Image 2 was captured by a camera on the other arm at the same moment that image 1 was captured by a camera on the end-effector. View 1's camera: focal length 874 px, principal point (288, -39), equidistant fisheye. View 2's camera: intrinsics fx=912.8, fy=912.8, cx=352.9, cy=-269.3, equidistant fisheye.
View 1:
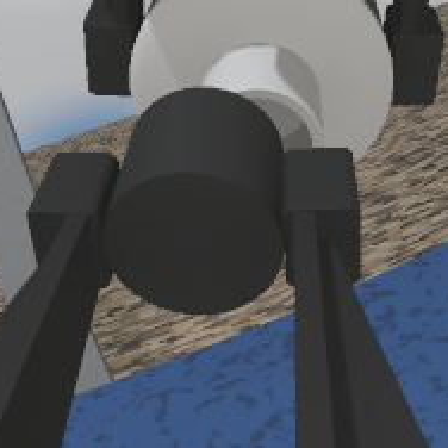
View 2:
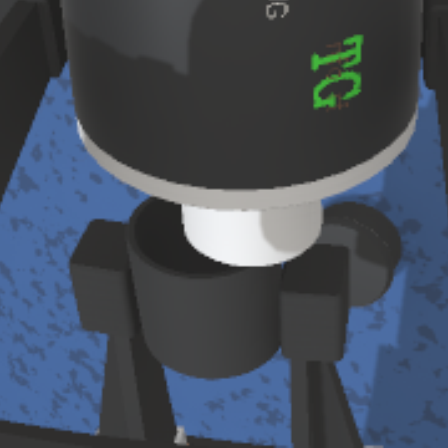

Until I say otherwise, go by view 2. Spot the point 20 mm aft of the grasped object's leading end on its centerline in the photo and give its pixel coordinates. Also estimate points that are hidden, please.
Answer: (213, 315)
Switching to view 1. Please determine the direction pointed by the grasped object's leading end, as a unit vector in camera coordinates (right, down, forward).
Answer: [-0.01, -0.33, 0.95]
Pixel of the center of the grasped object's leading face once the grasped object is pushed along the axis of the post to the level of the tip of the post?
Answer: (207, 148)
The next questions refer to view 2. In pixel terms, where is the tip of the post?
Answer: (252, 223)
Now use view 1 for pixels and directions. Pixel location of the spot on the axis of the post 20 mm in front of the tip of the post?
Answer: (253, 221)
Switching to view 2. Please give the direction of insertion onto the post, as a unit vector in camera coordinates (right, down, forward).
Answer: [0.01, -0.99, -0.16]
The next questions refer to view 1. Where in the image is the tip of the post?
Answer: (257, 146)
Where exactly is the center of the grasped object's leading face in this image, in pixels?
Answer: (206, 154)
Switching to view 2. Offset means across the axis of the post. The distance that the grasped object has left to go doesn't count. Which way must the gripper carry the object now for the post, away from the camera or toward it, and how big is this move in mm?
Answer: Toward the camera, 1.9 mm.
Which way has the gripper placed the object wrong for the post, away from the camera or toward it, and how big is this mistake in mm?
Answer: Away from the camera, 1.9 mm.
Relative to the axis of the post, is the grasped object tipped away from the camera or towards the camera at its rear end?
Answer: Away
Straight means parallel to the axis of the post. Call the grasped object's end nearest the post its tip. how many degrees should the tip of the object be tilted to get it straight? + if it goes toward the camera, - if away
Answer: -1.5°
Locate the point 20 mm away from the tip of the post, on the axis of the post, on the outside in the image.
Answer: (258, 315)
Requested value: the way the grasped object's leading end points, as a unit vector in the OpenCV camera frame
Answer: [0.01, -0.98, -0.19]
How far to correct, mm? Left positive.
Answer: -7.4 mm
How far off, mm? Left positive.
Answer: 7.4 mm
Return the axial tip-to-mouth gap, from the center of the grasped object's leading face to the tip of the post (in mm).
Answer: 1.9 mm
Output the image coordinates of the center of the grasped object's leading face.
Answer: (202, 227)
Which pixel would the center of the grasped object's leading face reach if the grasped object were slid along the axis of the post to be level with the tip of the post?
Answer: (202, 218)
